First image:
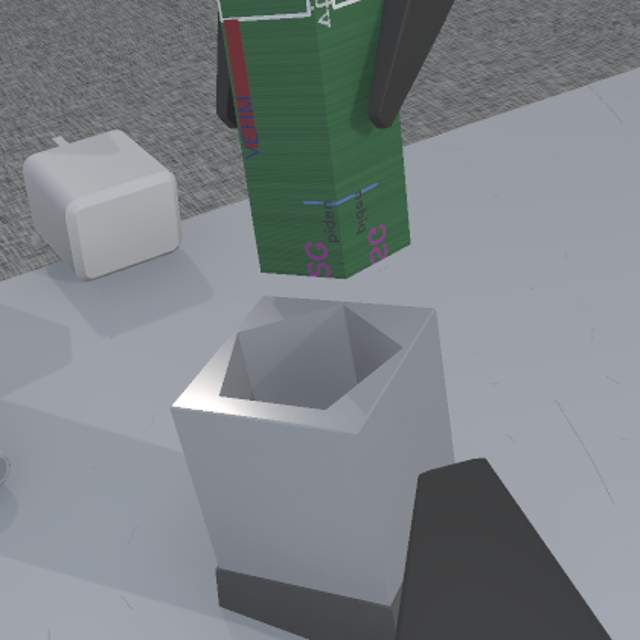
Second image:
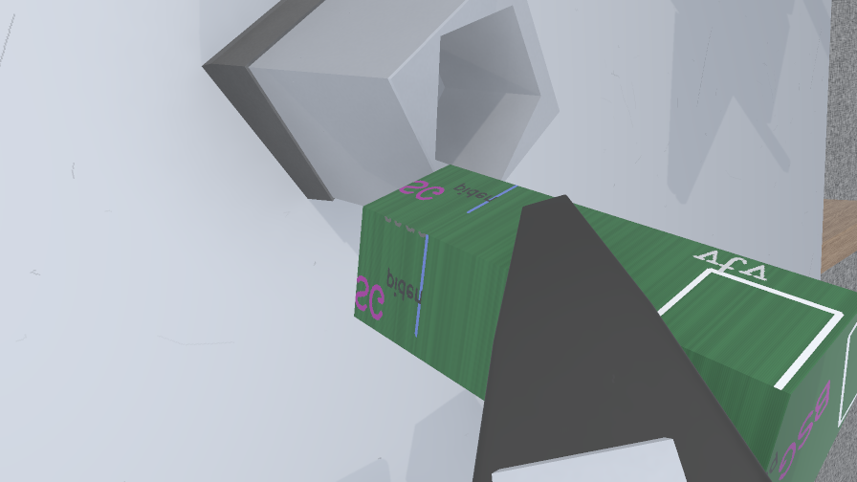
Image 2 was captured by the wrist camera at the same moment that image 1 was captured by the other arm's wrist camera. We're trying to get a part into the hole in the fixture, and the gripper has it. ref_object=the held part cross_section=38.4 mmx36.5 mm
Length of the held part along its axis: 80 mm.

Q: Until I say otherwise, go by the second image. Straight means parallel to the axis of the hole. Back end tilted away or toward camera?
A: toward
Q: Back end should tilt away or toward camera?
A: away
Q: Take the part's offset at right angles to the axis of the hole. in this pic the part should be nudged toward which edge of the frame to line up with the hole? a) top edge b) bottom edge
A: a
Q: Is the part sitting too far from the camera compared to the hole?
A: No
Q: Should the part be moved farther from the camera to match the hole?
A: Yes
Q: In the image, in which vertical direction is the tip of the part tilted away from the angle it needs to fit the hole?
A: Up
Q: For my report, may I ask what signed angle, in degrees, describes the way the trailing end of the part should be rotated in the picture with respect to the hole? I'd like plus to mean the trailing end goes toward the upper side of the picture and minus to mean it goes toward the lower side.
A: +4.8°
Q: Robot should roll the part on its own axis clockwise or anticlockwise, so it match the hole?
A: anticlockwise
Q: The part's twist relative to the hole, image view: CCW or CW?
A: CW
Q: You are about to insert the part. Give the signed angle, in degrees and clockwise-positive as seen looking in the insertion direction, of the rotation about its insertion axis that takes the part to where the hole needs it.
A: -1.8°
